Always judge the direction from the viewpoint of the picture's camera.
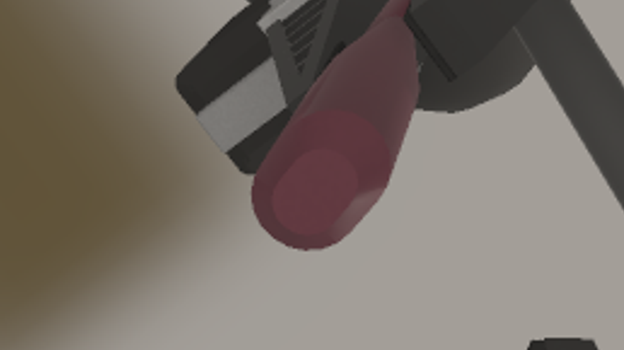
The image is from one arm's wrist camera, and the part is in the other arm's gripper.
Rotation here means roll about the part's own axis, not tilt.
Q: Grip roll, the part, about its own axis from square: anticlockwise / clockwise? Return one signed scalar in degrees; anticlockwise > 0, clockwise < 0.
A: +14

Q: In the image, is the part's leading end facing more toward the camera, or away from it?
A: Toward

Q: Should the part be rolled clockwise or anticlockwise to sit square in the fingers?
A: Clockwise
